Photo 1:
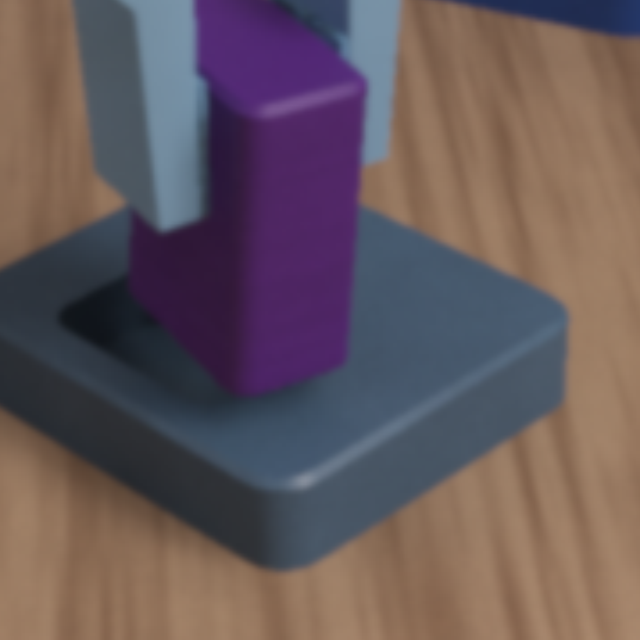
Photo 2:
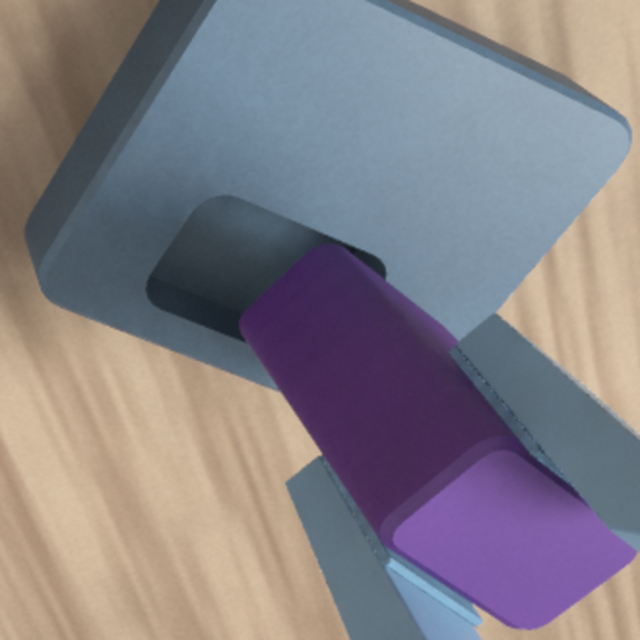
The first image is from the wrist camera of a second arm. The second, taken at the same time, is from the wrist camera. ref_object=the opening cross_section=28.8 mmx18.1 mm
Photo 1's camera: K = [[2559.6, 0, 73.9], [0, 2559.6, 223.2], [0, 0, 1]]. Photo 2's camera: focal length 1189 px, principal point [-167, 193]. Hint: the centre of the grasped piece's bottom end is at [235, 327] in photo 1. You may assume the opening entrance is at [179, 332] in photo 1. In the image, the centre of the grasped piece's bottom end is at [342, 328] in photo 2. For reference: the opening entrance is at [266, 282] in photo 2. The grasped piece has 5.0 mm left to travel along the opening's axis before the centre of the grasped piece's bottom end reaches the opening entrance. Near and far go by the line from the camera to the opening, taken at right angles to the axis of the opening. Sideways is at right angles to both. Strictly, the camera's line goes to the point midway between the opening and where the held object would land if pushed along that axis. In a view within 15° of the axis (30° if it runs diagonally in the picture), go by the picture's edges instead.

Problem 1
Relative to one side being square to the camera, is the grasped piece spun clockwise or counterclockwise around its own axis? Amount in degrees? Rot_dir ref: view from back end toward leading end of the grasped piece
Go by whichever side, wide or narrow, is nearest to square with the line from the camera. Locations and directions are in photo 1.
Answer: counterclockwise, 32°

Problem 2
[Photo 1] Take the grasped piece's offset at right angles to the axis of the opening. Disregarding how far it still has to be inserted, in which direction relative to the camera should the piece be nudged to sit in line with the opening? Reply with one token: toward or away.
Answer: away

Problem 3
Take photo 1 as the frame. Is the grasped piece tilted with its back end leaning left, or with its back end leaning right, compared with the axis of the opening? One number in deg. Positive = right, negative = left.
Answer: 4

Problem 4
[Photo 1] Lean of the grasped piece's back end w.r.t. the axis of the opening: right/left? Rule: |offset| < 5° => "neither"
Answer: neither

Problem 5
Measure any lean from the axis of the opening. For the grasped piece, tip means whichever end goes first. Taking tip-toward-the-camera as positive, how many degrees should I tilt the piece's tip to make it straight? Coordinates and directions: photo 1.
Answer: 2 degrees

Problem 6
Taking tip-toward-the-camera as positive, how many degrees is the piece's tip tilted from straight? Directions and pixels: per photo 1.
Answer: -2 degrees

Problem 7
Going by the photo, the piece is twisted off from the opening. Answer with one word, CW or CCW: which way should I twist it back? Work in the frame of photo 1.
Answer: CCW

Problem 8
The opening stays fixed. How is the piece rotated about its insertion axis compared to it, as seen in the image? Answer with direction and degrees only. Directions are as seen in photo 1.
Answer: clockwise 14 degrees
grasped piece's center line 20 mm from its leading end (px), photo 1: [242, 179]
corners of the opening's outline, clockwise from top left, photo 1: [43, 316], [153, 259], [320, 348], [208, 412]
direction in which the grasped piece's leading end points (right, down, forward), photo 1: [0.00, 0.84, 0.54]
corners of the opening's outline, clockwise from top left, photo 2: [210, 185], [400, 265], [317, 371], [133, 298]
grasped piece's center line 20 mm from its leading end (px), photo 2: [425, 430]
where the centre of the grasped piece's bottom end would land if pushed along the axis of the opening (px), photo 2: [327, 306]
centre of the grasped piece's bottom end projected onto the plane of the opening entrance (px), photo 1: [236, 362]
